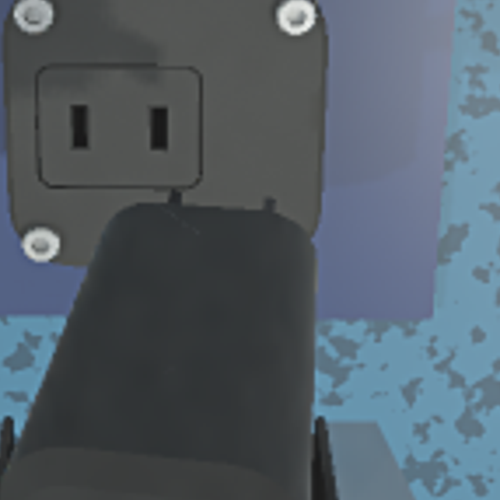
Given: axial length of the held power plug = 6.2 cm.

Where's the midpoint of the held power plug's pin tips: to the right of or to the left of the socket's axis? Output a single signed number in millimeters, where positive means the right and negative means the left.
+15.5
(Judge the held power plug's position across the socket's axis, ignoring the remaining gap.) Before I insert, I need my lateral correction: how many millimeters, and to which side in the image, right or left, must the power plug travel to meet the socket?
15.5 mm, left
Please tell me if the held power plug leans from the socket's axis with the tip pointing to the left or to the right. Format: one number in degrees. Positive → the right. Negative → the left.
+8
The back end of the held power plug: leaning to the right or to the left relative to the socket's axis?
Left
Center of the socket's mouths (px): (119, 128)
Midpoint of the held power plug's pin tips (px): (222, 214)
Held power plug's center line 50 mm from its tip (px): (168, 482)
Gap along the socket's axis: 26.3 mm
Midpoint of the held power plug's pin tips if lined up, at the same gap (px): (108, 208)
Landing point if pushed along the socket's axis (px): (216, 133)
